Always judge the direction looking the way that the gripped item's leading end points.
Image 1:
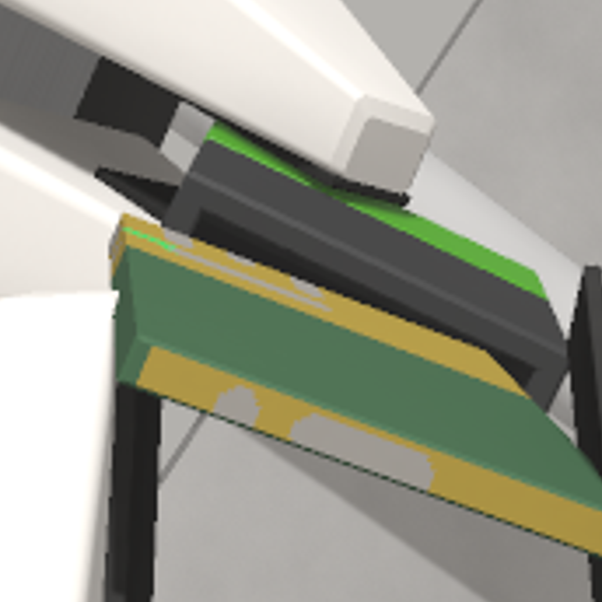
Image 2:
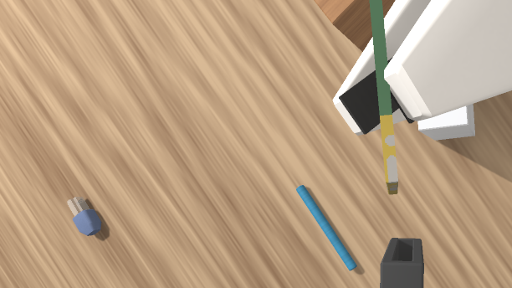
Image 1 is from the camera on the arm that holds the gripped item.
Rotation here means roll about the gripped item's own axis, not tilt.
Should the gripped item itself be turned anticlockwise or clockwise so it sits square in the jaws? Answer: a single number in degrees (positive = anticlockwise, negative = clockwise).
24.5
